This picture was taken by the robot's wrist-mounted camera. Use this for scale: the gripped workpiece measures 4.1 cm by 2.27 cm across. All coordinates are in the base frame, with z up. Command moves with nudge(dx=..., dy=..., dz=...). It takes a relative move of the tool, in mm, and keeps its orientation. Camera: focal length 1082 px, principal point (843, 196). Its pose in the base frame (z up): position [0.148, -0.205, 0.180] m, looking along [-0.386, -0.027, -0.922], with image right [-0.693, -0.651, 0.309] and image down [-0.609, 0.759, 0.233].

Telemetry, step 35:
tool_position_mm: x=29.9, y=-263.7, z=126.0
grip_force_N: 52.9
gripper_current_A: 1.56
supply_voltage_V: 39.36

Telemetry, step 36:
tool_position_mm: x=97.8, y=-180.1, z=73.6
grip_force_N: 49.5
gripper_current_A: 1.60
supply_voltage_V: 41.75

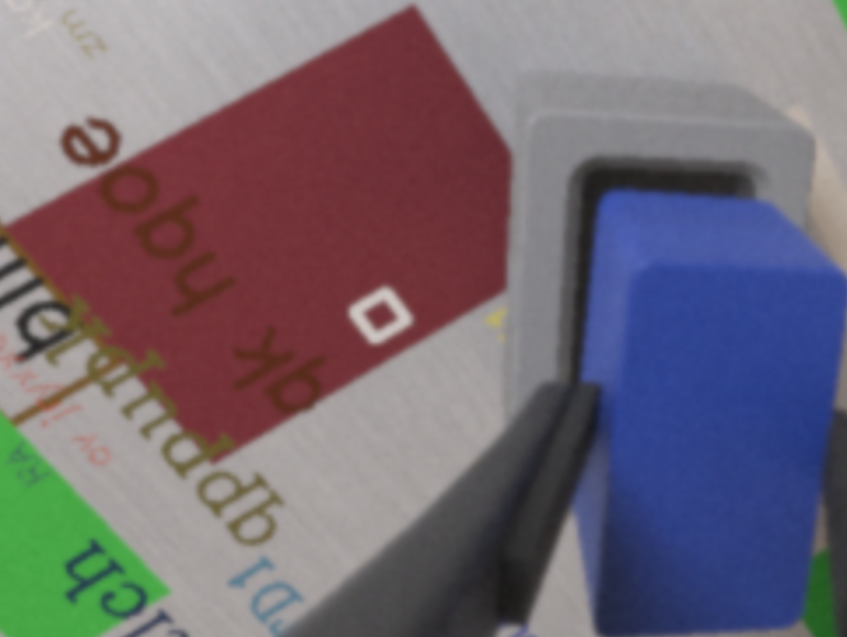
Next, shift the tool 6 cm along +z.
nudge(dx=0.0, dy=0.0, dz=60.0)
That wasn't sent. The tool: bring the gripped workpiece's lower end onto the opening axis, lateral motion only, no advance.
nudge(dx=-0.1, dy=-0.1, dz=0.0)
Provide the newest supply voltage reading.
41.75 V
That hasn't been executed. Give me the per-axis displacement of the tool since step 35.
x=67.9, y=83.6, z=-52.4
